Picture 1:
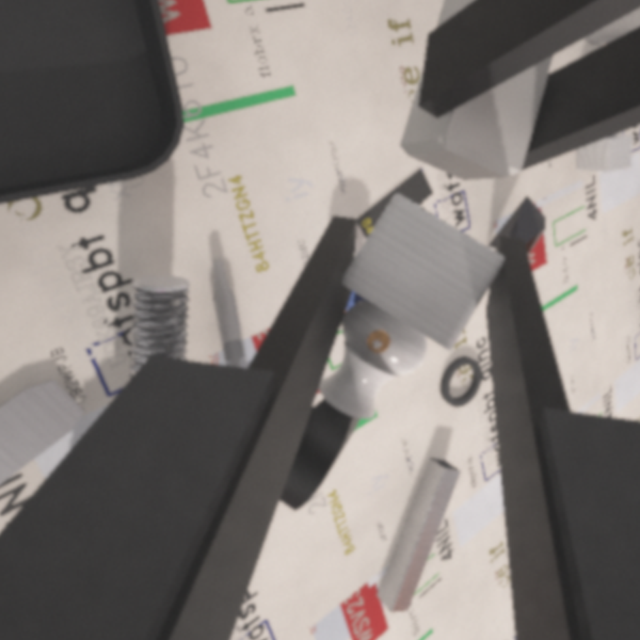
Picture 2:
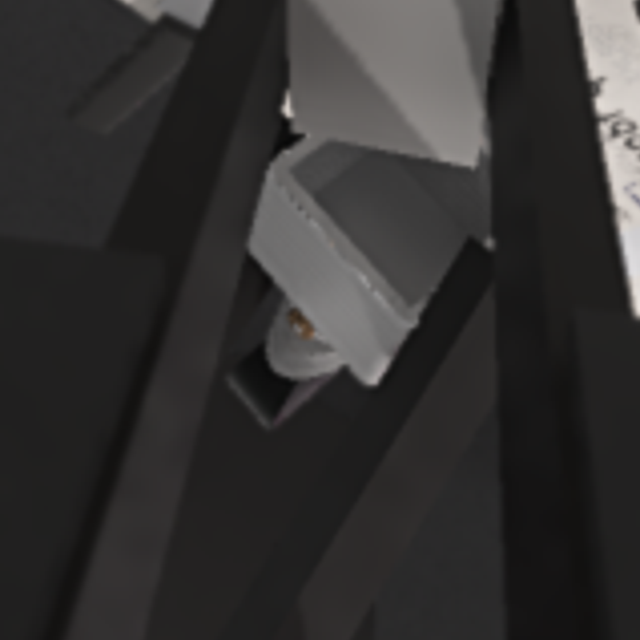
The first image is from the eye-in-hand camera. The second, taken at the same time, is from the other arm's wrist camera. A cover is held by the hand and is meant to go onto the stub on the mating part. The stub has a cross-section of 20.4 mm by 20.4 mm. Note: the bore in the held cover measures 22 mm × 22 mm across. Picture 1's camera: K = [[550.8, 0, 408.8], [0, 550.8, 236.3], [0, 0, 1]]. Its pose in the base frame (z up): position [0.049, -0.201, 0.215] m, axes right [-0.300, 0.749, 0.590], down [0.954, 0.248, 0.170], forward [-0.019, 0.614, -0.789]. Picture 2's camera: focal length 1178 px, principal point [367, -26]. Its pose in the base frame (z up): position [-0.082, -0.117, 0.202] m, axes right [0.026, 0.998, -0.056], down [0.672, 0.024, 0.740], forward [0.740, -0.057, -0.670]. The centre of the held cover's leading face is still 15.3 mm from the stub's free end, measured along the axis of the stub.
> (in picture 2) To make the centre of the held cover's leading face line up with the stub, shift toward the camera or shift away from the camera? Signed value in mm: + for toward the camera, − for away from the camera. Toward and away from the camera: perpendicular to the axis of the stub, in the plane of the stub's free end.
-1.7

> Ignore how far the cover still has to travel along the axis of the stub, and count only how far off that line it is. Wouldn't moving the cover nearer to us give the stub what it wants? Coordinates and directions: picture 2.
No

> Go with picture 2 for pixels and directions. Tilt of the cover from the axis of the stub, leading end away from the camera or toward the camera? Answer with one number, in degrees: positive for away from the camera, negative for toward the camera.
-9

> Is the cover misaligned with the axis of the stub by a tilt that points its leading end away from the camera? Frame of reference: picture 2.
no

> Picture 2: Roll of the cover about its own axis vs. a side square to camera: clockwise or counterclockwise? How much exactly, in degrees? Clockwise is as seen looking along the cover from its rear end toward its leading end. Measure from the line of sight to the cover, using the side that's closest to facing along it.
counterclockwise, 19 degrees

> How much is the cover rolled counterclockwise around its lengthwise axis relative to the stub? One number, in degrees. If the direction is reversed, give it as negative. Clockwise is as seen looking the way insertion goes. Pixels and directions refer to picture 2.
+32

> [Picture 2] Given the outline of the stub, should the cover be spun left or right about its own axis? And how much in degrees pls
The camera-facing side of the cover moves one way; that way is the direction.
right, 32 degrees

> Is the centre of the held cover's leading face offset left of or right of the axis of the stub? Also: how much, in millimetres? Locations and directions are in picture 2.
right, 1.9 mm

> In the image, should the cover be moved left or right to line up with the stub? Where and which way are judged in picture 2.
Left

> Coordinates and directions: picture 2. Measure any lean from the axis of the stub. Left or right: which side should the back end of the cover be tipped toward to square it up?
Right

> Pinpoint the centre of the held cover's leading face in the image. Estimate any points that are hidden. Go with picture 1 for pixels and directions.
[447, 233]

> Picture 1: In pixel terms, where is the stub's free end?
[455, 166]

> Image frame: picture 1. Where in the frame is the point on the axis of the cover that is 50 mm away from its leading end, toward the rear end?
[326, 431]

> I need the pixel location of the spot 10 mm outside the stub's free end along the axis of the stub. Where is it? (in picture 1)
[443, 208]

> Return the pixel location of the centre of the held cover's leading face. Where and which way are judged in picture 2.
[411, 185]

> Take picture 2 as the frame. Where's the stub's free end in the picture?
[401, 91]

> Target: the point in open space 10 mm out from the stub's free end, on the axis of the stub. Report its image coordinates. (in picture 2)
[397, 146]

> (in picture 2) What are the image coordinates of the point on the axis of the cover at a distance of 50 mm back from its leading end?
[331, 327]

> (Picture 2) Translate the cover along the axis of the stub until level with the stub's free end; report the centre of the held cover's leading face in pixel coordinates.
[417, 104]

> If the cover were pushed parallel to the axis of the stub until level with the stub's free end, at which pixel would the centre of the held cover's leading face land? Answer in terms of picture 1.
[466, 169]
